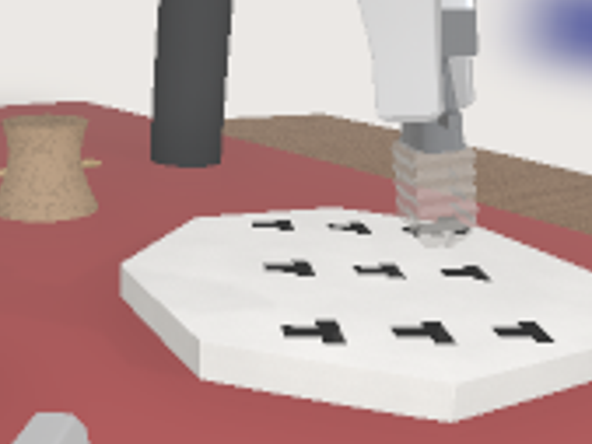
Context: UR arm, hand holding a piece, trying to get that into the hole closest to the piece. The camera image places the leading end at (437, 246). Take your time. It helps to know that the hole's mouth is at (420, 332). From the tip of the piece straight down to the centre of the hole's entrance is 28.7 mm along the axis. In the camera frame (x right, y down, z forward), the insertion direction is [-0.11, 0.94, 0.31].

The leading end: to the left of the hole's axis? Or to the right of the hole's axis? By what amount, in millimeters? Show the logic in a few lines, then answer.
Leading end at (437, 246), hole at (420, 332)
Gap along the axis ≈ 28.7 mm
Pushed straight in, it lands at (426, 332)
Its miss has a component of 5.6 px to the right
Scale that way ≈ 3.14 px/mm
Offset = 5.6 / 3.14 = 1.8 mm
So: right, 1.8 mm
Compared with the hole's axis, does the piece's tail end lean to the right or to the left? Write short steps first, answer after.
Leading end at (437, 246)
30 mm back along its center line: (432, 150)
If it were straight, that would be at (449, 150)
The difference has a component of 17.3 px to the left
At about 3.36 px/mm, that's 17.3 / 3.36 = 5.1 mm
Its tail end leans asin(5.1 / 30) = 10° that way, so its leading end points to the right
So: left
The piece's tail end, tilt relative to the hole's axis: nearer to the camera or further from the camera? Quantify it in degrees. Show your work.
If it were straight, the piece would be seen about 74° from end-on
It's seen about 72° from end-on
Its tail end leans 74 - 72 = 2° nearer to the camera, so its leading end points further from the camera
So: nearer, 2°
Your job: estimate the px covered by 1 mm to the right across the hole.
3.1
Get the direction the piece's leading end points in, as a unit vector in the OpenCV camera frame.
[0.07, 0.94, 0.34]
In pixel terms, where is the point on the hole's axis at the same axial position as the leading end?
(431, 245)
